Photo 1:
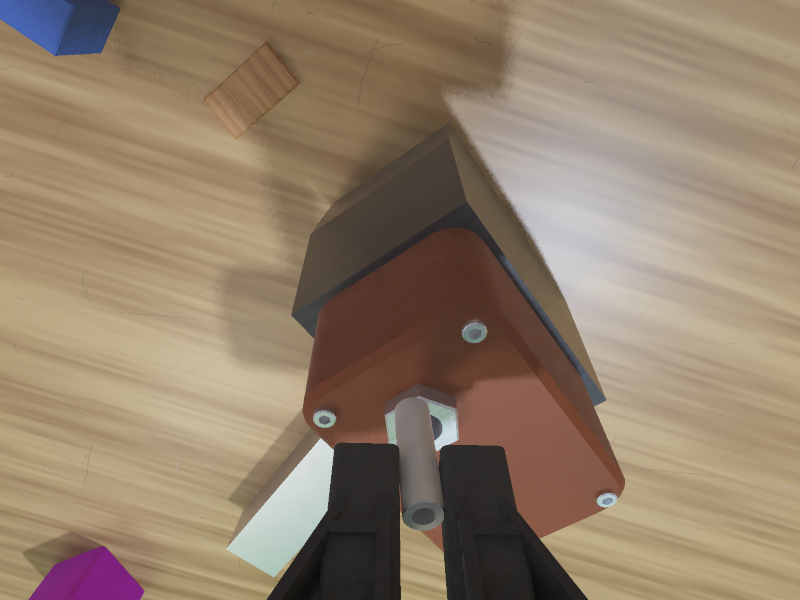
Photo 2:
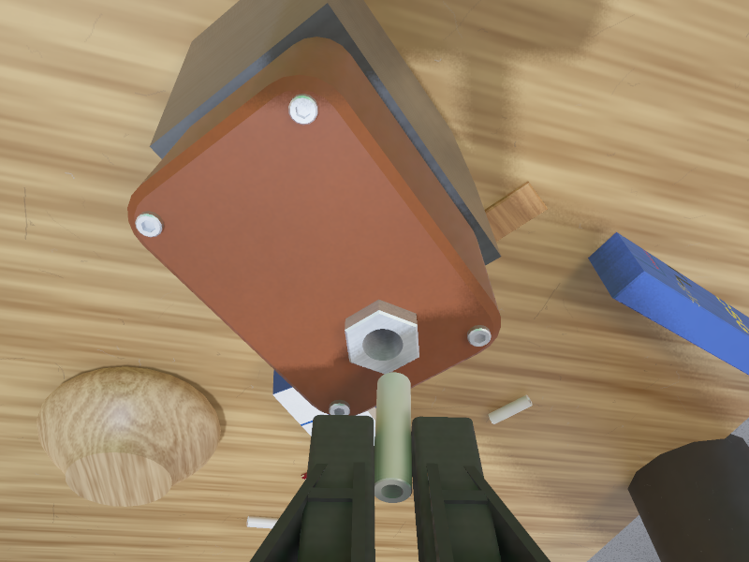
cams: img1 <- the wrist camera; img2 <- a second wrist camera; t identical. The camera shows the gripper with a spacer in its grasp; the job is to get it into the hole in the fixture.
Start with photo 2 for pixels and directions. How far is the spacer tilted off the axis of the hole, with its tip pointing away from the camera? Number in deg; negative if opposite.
-2
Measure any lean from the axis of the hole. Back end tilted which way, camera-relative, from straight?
Away from the camera.
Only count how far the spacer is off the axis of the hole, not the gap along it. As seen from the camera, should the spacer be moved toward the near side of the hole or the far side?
near
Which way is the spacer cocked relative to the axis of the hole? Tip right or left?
right
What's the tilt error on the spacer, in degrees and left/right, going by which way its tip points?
2° right
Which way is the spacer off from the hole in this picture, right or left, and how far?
Right, 1.9 mm
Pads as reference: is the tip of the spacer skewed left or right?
right
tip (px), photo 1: x=411, y=411
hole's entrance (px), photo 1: x=422, y=429
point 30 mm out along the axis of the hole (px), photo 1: x=433, y=576
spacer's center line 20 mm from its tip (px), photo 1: x=422, y=500
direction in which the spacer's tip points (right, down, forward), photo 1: [-0.06, -0.49, 0.87]
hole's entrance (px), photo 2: x=382, y=345
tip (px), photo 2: x=393, y=384
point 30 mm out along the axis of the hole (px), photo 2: x=384, y=480
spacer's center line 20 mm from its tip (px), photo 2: x=392, y=475
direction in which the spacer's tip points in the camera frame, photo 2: [0.04, -0.57, 0.82]
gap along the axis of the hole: 0.0030 m
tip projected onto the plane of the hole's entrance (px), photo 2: x=393, y=373
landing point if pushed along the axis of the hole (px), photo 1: x=411, y=400
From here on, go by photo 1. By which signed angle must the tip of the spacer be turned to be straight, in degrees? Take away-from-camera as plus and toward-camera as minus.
-2°
